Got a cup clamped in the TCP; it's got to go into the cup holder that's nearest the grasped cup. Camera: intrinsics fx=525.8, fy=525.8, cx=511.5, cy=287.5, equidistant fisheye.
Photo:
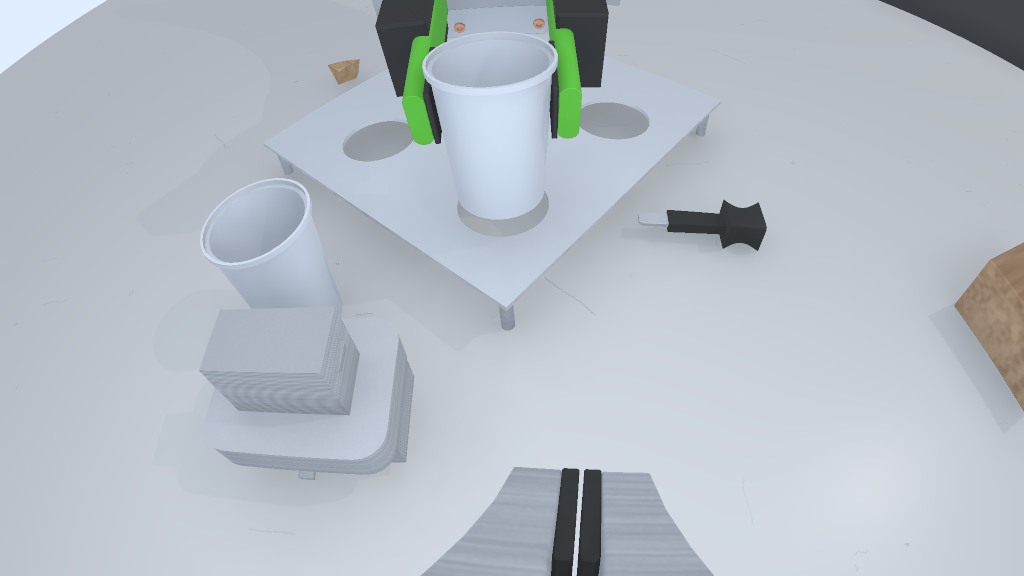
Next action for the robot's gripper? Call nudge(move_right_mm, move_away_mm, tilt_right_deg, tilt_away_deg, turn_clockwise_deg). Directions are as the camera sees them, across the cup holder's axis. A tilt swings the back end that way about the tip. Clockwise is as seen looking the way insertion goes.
nudge(0.3, 5.4, 0, -1, 0)
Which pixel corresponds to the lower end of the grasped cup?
[500, 190]
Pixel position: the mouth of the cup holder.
[502, 203]
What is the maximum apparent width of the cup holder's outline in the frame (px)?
92 px
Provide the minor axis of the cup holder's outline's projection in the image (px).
61 px
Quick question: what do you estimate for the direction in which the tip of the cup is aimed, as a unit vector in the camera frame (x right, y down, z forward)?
[0.05, 0.63, 0.77]
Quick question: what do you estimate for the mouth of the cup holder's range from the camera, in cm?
20.0 cm
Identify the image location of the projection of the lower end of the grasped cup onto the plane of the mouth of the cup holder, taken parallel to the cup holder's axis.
[502, 213]
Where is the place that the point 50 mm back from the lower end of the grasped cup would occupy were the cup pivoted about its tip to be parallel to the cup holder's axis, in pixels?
[490, 64]
